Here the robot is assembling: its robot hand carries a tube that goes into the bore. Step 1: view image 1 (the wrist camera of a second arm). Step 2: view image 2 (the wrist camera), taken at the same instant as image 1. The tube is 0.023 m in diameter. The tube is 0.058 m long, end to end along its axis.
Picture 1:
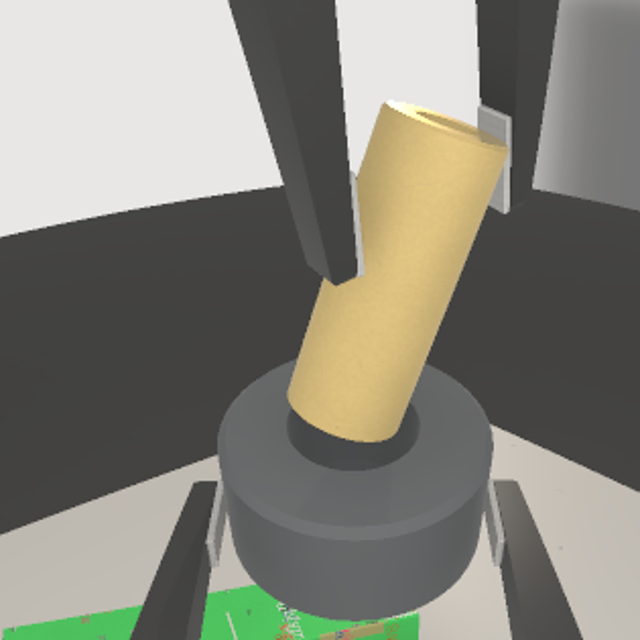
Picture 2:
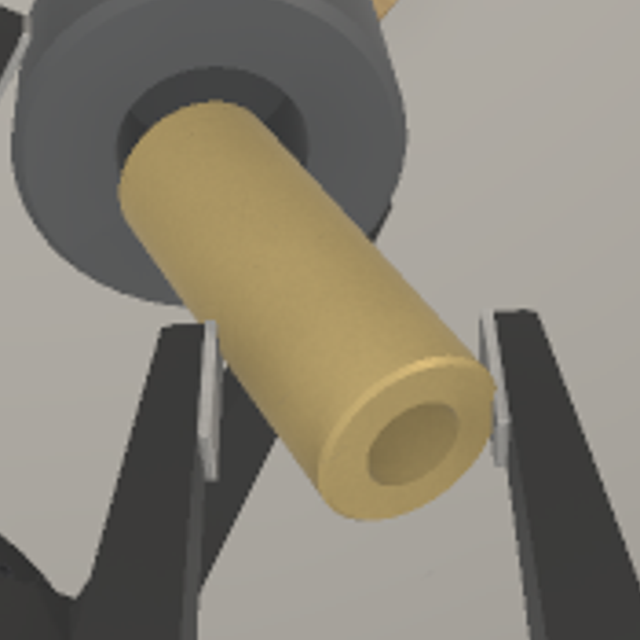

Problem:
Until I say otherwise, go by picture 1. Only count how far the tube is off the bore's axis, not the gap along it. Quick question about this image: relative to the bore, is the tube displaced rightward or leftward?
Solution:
It's displaced leftward.
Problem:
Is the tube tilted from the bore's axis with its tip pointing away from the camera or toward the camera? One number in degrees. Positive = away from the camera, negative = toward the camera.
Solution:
-11
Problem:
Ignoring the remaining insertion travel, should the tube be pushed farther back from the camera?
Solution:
Yes.
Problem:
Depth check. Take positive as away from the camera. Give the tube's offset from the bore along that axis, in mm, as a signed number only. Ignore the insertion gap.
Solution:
-1.5
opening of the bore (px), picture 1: (353, 423)
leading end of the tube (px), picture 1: (343, 407)
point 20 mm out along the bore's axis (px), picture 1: (352, 343)
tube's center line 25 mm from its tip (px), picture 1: (384, 294)
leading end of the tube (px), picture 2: (197, 176)
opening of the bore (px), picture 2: (212, 151)
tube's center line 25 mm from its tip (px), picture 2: (278, 276)
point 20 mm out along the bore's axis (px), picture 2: (220, 236)
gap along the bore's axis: 5.5 mm
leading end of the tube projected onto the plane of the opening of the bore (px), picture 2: (195, 154)
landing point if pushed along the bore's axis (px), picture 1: (344, 428)
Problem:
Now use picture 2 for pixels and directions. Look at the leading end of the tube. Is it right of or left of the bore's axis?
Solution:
left
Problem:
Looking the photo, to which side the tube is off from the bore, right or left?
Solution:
Left
